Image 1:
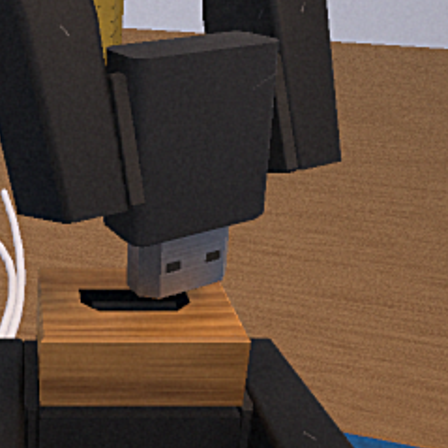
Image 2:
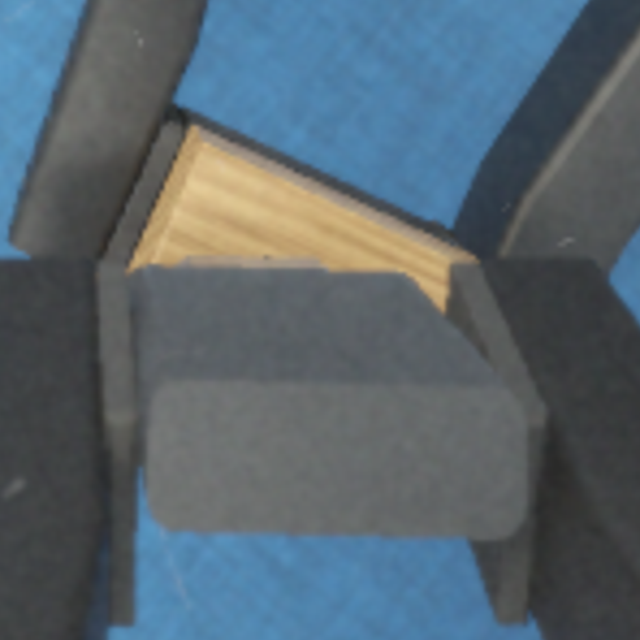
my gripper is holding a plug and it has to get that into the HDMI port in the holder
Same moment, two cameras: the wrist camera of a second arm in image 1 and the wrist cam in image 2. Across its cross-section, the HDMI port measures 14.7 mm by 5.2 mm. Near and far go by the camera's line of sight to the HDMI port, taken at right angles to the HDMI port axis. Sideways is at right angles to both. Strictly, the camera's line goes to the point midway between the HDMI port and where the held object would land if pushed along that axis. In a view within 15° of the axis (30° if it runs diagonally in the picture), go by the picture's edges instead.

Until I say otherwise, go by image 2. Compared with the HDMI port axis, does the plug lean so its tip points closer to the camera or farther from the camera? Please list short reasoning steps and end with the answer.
Tip at (251, 286)
30 mm back along its center line: (330, 445)
If it were straight, that would be at (322, 425)
The difference has a component of 20.9 px farther from the camera
At about 18.92 px/mm, that's 20.9 / 18.92 = 1.1 mm
Its back end leans asin(1.1 / 30) = 2° that way, so its tip points closer to the camera
Answer: closer
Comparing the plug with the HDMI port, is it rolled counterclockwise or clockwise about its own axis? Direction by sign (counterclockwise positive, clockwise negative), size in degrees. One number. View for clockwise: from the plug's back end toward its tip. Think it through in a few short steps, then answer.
Across its tip, its midline runs from (158, 284) to (344, 288)
Matched to the HDMI port, that would run from (166, 246) to (336, 326)
So it's rolled about 23° counterclockwise
Answer: 23
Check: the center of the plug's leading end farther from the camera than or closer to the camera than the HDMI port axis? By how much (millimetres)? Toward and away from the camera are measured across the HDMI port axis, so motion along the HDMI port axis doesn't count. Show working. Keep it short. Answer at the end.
Image 2: tip at (251, 286), HDMI port at (314, 314)
Image 1: tip at (181, 282), HDMI port at (134, 300)
Let g be the gap along the axis, d the offset away from image 2's camera, and s the offset to the right in image 2
s ≈ -3.0 mm
In image 2 it looks -4.0 mm out along the axis: 0.3 g + 0.95 d + 0.04 s = -4.0
In image 1 it looks 2.9 mm out along the axis: 0.83 g + 0.22 d - 0.51 s = 2.9
Solving: g = 3.0 mm, d = -5.0 mm
Answer: 5.0 mm closer
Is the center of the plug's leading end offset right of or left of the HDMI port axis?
left
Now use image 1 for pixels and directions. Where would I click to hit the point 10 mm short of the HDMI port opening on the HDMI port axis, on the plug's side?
(139, 233)
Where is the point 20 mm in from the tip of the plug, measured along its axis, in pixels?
(188, 139)
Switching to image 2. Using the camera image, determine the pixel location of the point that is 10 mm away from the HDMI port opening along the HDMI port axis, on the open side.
(338, 354)
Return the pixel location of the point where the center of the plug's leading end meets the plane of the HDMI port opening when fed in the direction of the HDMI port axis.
(246, 276)
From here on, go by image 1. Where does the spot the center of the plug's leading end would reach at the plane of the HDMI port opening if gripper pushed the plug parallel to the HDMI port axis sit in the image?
(179, 301)
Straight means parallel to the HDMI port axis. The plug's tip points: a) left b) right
b
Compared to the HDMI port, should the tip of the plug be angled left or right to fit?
Left.
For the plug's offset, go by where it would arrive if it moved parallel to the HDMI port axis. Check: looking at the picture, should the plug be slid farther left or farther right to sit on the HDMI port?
Farther left
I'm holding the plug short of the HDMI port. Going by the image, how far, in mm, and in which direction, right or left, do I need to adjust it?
5.8 mm, left
